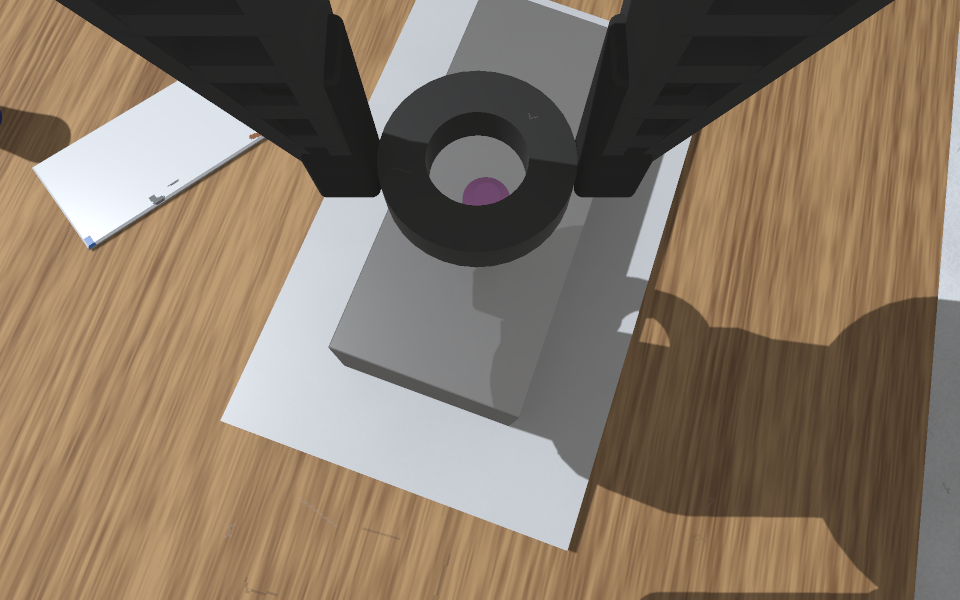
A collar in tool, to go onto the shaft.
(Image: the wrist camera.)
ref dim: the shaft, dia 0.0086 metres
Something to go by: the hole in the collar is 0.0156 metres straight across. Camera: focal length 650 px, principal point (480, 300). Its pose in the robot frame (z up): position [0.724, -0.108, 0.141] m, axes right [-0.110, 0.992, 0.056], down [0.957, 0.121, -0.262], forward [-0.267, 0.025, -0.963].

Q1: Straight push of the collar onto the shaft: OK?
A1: No. Tilt the collar's upper end 4 deg right, pivoting on its leading end. Then slide it straight on.
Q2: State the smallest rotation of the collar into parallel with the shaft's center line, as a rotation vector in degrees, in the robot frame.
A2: [-4, 0, 0]
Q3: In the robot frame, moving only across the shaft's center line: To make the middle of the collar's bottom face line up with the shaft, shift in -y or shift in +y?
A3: +y
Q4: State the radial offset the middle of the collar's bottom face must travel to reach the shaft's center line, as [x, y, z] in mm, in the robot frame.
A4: [-2.3, 2.0, 0.0]
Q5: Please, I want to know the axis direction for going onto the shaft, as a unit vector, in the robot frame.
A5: [0.00, 0.00, -1.00]
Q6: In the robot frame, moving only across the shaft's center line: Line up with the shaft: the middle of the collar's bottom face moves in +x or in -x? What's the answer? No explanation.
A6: -x
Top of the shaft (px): (487, 194)
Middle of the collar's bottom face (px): (477, 178)
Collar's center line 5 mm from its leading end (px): (477, 164)
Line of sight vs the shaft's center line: 25 deg
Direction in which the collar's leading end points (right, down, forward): [0.01, 0.27, 0.96]
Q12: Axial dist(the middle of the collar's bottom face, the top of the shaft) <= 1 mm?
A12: No
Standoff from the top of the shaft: 10.3 mm
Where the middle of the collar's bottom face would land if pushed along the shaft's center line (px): (474, 204)
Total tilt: 4 deg
